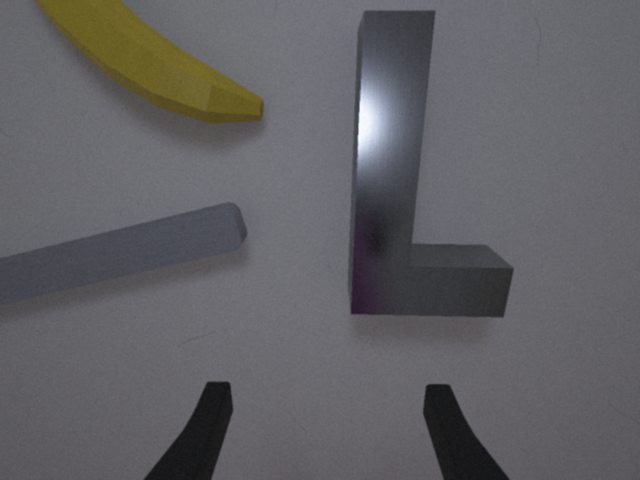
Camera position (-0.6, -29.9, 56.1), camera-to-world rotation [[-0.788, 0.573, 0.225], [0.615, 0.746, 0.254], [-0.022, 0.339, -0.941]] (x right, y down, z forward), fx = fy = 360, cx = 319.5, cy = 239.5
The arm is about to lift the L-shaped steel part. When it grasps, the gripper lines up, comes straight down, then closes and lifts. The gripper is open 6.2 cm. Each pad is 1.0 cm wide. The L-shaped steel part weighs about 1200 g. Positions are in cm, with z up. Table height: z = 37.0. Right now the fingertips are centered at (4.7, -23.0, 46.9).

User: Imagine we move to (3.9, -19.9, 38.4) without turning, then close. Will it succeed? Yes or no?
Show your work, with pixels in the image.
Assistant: Open fingertips: (316, 311) and (427, 312)
Their height above the table: 1.4 cm
Way in: clear.
Between the pads: nothing. They close 0.4 cm to the side of it.
Answer: No
